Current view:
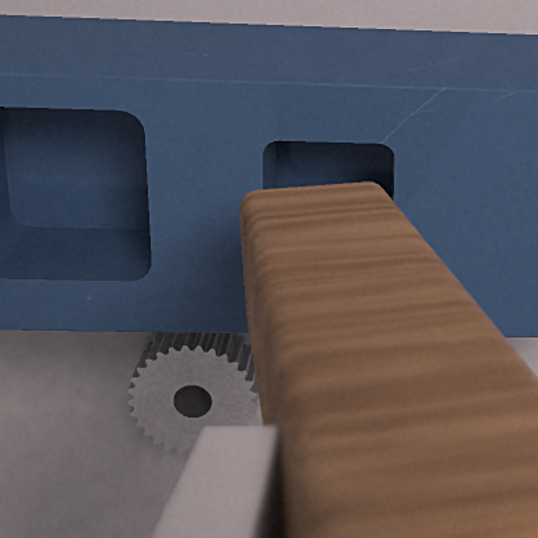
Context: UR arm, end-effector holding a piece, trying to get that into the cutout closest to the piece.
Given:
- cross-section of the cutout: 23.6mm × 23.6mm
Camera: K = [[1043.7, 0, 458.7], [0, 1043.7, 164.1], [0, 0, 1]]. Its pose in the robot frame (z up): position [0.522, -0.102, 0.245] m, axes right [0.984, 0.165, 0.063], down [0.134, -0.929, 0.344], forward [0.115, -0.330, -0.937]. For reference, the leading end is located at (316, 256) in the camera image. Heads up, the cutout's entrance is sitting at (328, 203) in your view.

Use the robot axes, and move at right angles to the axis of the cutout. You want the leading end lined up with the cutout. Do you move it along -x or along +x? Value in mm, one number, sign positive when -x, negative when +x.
-0.7

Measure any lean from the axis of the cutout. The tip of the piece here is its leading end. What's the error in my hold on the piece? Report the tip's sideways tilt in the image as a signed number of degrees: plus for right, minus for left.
-9°

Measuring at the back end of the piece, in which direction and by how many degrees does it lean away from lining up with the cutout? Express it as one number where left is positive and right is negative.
-9°

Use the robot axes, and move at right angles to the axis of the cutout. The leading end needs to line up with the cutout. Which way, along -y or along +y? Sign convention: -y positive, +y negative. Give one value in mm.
0.1

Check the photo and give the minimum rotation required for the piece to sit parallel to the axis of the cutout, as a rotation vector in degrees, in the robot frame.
[10, -9, 0]

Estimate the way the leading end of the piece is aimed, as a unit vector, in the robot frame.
[-0.16, -0.18, -0.97]

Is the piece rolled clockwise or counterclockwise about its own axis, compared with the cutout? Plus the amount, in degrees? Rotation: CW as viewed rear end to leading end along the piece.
3° counterclockwise

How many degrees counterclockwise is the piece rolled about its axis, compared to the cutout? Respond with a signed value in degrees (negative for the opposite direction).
3

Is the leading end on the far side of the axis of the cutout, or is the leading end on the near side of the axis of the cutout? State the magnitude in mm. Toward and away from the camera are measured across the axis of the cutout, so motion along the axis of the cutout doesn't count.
0.1 mm to the near side

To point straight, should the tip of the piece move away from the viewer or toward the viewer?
toward

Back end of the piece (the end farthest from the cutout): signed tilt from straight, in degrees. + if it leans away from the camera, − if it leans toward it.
-10°
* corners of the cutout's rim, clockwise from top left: (262, 140), (395, 144), (391, 263), (263, 260)
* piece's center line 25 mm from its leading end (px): (337, 305)
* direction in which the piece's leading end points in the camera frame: [-0.24, -0.19, 0.95]
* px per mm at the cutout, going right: 5.5
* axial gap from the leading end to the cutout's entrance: 23.0 mm
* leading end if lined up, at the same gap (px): (320, 257)
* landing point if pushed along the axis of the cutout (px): (324, 202)
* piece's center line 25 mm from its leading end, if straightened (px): (304, 333)
